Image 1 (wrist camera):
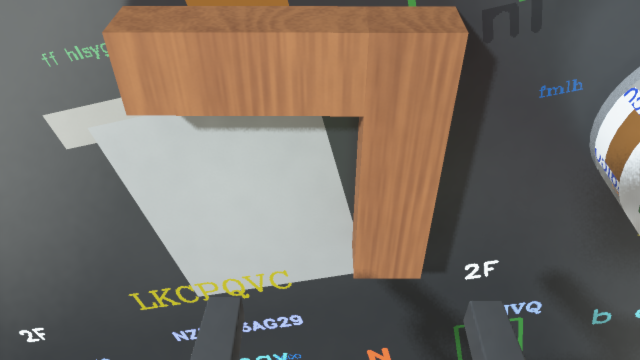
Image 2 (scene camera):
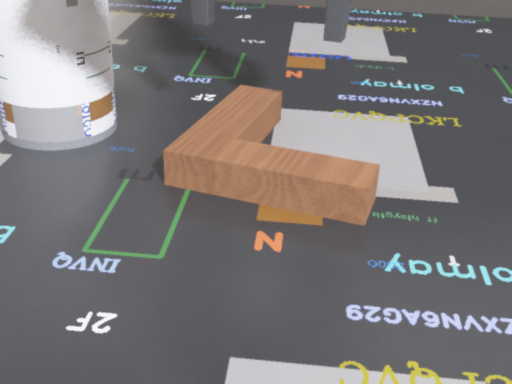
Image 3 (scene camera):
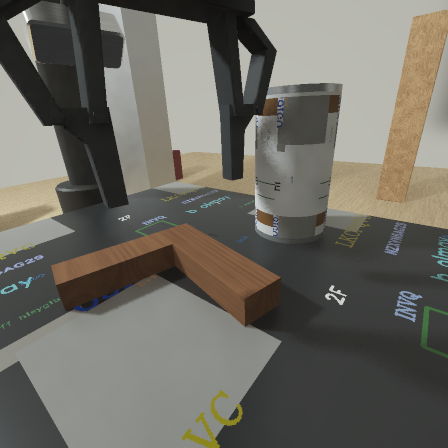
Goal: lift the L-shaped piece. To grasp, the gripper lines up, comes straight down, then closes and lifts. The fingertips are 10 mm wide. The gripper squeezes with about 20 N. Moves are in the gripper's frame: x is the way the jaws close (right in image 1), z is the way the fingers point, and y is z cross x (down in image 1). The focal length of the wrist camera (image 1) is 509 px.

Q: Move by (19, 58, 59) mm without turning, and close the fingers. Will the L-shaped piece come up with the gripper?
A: No.
